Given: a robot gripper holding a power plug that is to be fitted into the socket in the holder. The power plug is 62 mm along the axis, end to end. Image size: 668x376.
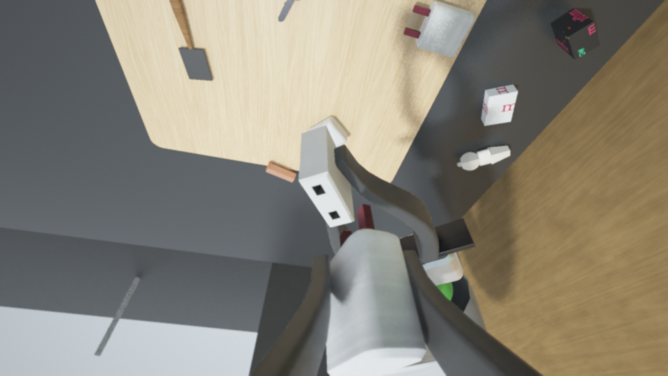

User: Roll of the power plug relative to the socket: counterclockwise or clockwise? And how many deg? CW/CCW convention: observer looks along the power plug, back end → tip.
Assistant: clockwise, 41°

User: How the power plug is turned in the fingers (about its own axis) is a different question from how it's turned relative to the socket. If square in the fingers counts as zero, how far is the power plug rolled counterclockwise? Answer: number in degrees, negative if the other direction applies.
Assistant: -23

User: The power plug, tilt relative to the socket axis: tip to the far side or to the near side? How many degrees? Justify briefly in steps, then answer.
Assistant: If it were straight, the power plug would be seen about 54° from end-on
It's seen about 56° from end-on
Its back end leans 56 - 54 = 2° to the far side, so its tip points to the near side
So: near side, 2°

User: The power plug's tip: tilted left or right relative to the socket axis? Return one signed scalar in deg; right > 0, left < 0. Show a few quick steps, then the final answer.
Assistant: Tip at [353, 220]
50 mm back along its center line: [368, 332]
If it were straight, that would be at [366, 332]
The difference has a component of 2.6 px right
At about 2.72 px/mm, that's 2.6 / 2.72 = 1.0 mm
Its back end leans asin(1.0 / 50) = 1° that way, so its tip points left
So: -1

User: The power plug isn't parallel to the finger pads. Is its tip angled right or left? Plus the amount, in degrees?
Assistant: left, 2°
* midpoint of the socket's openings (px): [327, 203]
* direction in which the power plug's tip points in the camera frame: [-0.06, -0.75, 0.66]
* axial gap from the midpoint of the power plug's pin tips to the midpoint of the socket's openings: 11.9 mm
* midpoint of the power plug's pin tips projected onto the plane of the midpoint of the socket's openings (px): [351, 202]
